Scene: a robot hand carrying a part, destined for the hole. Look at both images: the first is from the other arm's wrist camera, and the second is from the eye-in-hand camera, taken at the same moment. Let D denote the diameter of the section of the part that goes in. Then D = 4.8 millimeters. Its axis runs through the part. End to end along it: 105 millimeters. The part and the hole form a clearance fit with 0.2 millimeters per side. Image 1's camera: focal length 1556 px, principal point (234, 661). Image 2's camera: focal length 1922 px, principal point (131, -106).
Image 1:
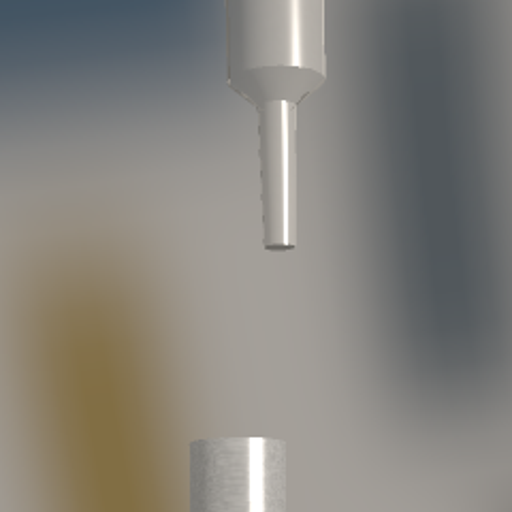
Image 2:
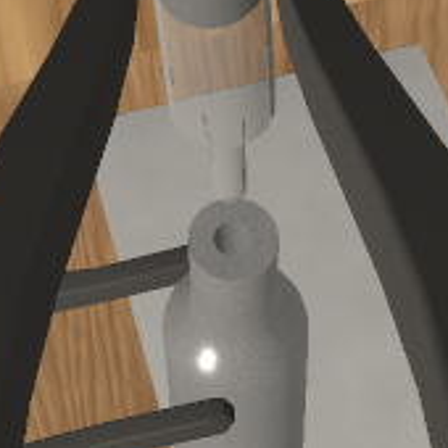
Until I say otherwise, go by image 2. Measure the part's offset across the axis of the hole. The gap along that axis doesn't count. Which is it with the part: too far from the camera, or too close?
Too close to the camera, 5.4 mm.
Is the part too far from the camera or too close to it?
Too close to the camera, by 5.4 mm.
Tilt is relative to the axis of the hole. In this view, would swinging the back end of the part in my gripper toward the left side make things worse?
Yes
